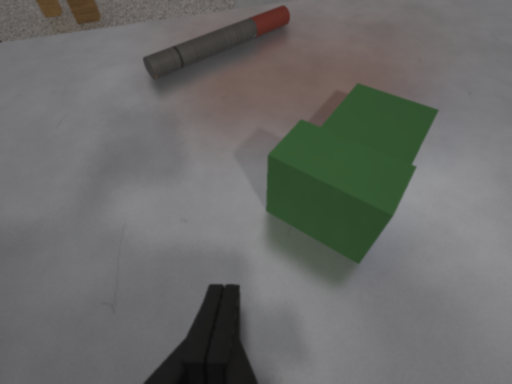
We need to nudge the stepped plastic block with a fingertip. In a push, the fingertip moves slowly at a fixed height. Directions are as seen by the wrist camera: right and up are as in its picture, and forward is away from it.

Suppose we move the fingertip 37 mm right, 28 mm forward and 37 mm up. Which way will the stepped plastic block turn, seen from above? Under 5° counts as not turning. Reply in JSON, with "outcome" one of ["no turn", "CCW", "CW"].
{"outcome": "no turn"}

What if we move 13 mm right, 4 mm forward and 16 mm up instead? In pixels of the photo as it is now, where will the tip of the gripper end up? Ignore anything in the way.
(259, 265)

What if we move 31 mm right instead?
(308, 310)
